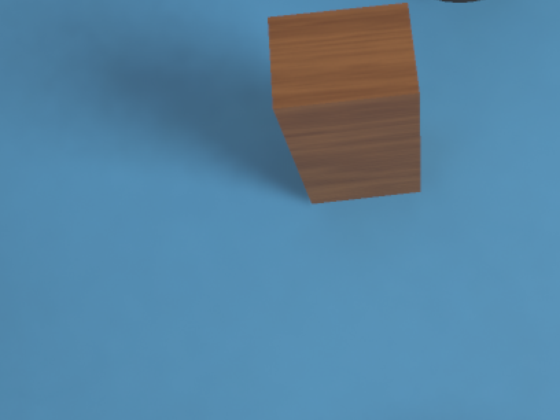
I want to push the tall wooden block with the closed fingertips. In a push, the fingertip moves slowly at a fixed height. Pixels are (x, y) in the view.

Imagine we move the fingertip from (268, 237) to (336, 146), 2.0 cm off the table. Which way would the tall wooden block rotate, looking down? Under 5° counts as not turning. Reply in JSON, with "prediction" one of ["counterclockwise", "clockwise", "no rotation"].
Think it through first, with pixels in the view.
In the view, it goes mostly up.
The center of mass is at (353, 115). Projected to the push's height, it's at (358, 138).
The push's line passes left of the center of mass.
Pushing up, left of the center of mass, turns it clockwise.
Answer: {"prediction": "clockwise"}
